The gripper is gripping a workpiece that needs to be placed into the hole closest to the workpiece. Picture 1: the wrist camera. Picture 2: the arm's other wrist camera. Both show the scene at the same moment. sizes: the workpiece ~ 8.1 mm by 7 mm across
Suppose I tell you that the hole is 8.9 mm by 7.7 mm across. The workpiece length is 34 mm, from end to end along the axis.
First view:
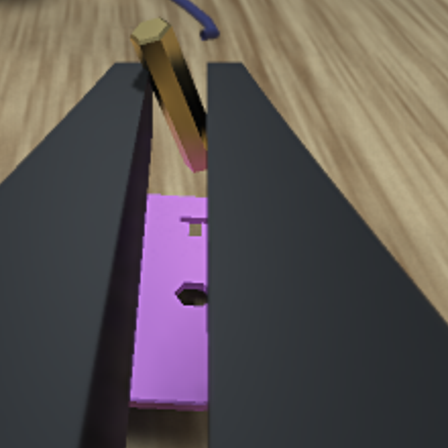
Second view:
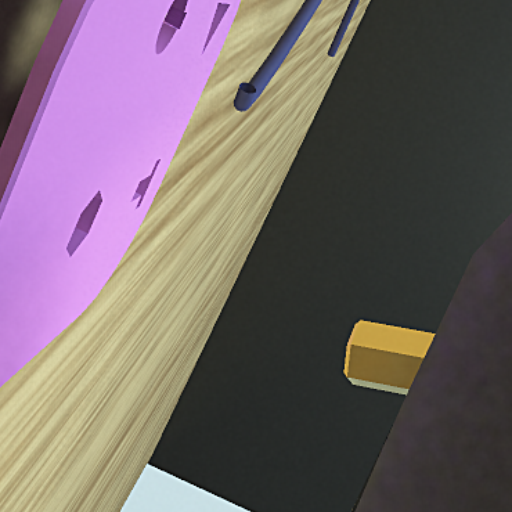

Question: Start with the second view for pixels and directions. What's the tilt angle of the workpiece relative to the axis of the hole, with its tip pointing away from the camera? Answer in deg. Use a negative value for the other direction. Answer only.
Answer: 19
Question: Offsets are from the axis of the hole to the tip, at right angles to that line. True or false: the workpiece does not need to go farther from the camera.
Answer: True
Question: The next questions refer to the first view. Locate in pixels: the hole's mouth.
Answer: (193, 294)
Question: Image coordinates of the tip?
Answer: (203, 160)
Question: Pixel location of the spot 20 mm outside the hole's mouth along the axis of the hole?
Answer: (199, 220)
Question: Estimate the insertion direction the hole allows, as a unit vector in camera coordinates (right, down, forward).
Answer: [-0.07, 0.90, 0.43]
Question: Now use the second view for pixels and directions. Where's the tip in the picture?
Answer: (352, 351)
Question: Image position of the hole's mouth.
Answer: (84, 223)
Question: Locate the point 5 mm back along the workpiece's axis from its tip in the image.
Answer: (392, 359)
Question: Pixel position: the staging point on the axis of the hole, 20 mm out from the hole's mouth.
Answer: (242, 300)
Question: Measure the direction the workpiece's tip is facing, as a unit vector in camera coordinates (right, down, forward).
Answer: [-0.97, -0.17, 0.20]
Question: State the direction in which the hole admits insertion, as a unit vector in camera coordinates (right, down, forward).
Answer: [-0.89, -0.44, -0.10]
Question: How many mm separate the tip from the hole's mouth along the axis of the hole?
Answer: 34.4 mm
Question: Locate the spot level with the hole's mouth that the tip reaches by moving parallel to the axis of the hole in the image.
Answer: (87, 222)
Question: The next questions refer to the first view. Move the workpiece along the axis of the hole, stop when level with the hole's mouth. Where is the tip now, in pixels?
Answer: (193, 290)
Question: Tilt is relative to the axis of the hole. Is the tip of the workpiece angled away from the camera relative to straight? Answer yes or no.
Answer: yes
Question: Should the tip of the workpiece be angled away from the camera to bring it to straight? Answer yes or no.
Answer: no
